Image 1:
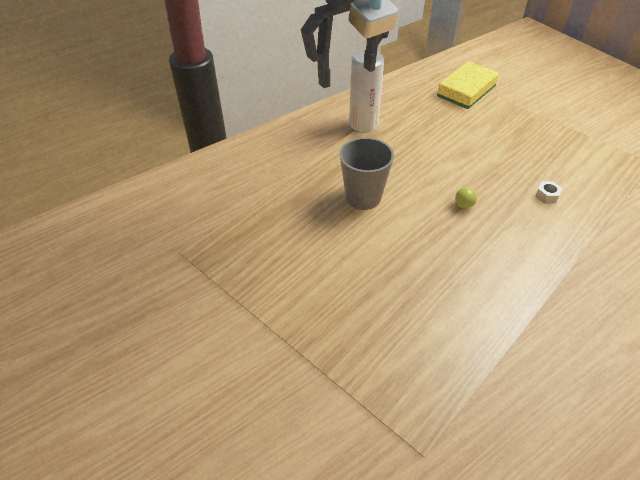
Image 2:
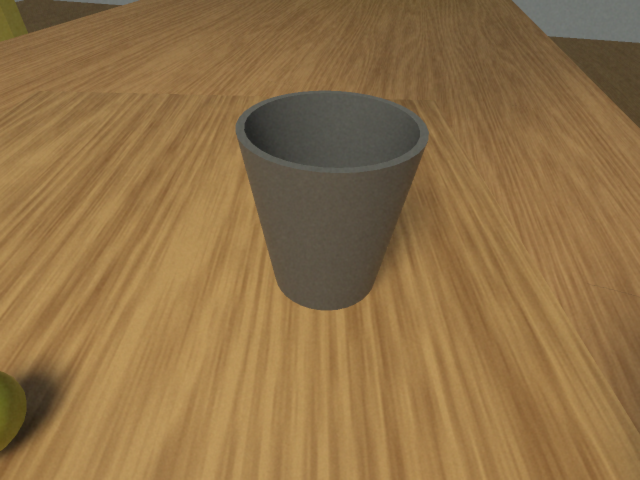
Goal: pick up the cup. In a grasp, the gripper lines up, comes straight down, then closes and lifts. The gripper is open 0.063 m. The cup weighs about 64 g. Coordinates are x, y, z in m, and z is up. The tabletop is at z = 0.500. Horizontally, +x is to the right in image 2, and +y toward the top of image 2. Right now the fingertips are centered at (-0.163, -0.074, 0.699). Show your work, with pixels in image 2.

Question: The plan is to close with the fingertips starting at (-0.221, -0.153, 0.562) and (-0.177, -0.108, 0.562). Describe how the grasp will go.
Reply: Open fingertips: (266, 294) and (387, 212)
Their height above the table: 0.062 m
Way in: a finger hits the cup at (408, 160).
Answer: A finger hits the cup on the way in.
